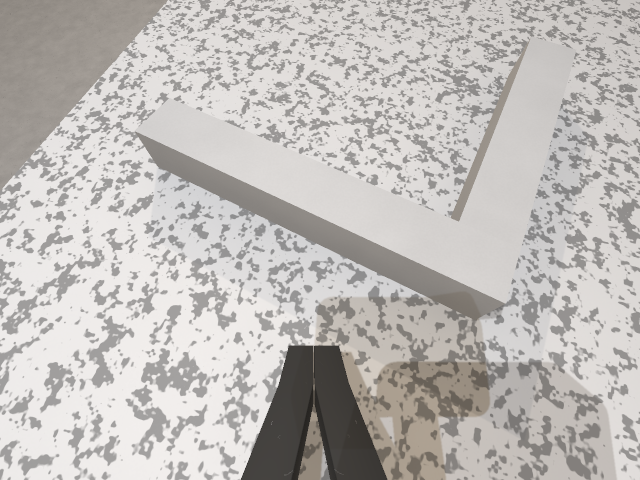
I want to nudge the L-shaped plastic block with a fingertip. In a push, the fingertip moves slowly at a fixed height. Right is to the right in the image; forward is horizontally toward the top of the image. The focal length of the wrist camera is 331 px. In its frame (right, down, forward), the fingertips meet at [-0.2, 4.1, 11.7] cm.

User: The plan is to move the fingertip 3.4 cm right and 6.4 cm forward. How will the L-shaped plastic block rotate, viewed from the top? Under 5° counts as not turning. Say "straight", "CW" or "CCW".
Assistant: straight

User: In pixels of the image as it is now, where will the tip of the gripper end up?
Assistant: [391, 203]

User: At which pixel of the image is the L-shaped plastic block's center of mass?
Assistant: [407, 172]
